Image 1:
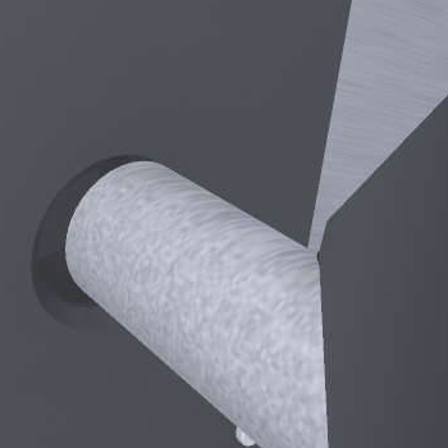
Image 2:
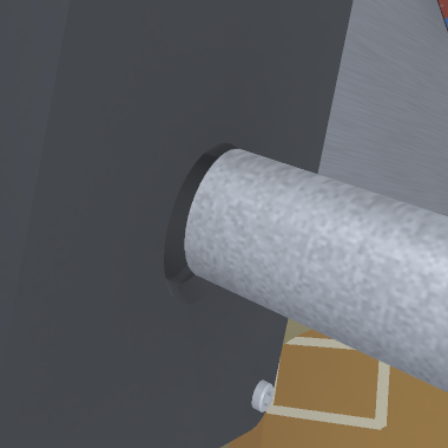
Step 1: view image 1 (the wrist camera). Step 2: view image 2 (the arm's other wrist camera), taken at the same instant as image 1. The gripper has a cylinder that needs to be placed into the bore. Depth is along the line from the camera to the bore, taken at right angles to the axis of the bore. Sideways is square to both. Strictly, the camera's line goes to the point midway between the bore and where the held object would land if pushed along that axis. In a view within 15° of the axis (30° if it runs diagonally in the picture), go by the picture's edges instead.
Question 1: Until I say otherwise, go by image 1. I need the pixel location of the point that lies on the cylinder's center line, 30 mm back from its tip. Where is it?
(311, 360)
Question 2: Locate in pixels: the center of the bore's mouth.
(112, 242)
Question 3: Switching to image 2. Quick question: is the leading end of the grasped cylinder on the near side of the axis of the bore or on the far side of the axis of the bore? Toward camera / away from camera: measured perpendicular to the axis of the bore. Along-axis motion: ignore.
far side
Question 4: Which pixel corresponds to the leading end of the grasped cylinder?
(221, 212)
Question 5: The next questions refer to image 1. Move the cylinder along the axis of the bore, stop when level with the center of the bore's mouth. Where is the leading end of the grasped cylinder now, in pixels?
(127, 228)
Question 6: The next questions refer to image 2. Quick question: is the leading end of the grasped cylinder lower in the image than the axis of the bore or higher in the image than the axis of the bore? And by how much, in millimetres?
higher, 1.8 mm
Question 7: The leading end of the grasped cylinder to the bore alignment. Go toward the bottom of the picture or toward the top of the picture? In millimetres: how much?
down, 1.8 mm
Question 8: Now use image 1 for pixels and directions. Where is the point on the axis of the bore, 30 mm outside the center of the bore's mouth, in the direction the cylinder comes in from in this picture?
(296, 363)
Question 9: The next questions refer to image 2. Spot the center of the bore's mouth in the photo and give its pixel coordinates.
(208, 223)
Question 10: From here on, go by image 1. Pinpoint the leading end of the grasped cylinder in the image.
(129, 230)
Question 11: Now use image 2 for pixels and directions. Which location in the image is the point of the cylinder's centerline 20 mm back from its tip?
(405, 285)
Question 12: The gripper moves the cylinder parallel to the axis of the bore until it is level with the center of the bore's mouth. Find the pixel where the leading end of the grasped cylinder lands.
(217, 211)
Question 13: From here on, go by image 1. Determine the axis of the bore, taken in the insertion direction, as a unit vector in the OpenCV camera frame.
[-0.63, -0.15, 0.76]
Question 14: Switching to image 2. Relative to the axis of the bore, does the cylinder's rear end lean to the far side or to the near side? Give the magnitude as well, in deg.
0°
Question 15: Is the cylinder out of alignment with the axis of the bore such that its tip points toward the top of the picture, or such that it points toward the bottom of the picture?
up
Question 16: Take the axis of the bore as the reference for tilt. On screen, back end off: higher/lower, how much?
Lower, 2°
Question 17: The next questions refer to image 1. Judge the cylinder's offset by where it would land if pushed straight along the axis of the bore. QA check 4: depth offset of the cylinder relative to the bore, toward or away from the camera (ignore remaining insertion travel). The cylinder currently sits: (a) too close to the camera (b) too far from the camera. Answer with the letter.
b
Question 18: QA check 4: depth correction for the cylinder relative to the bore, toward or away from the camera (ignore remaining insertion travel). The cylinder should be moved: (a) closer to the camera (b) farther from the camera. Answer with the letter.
a
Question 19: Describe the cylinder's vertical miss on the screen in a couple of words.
Too far up
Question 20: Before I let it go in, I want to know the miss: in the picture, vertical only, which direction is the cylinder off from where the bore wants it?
Up
